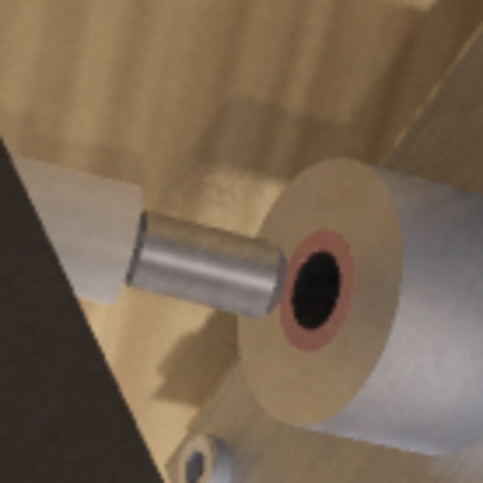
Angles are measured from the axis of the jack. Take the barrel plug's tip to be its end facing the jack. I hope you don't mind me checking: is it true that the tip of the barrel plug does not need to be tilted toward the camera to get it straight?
Yes

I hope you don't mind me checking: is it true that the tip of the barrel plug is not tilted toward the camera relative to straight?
No

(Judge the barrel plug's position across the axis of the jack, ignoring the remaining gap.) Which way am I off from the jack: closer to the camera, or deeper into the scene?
Closer to the camera.
